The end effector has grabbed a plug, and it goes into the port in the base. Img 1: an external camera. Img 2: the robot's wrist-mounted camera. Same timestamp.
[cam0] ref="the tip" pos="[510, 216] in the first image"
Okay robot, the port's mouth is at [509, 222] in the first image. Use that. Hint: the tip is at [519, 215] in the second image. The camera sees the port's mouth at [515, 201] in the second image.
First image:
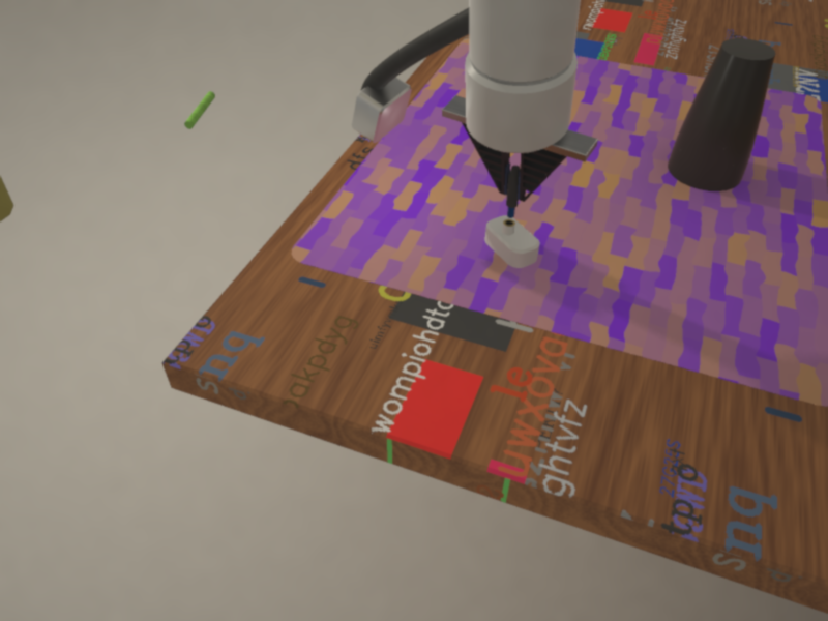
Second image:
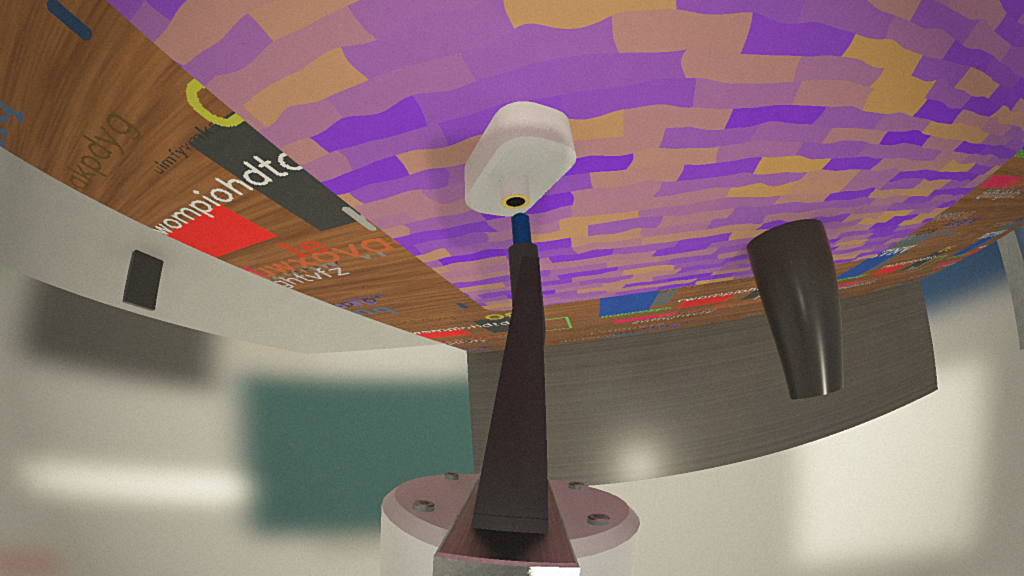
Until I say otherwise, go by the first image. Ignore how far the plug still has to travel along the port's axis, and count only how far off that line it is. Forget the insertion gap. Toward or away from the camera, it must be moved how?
Toward the camera
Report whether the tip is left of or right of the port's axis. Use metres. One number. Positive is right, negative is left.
0.0004
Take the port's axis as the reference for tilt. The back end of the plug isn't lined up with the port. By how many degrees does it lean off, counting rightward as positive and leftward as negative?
-2°
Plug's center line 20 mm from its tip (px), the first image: [512, 194]
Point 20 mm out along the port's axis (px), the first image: [512, 200]
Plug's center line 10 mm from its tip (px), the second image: [522, 245]
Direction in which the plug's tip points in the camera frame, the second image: [-0.07, -0.95, 0.32]
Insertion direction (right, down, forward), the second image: [-0.07, -0.95, 0.29]
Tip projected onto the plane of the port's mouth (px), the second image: [518, 201]
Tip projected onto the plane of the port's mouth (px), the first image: [509, 222]
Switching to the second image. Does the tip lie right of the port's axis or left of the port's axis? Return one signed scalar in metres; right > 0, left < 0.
0.0009
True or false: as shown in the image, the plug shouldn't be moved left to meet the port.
False
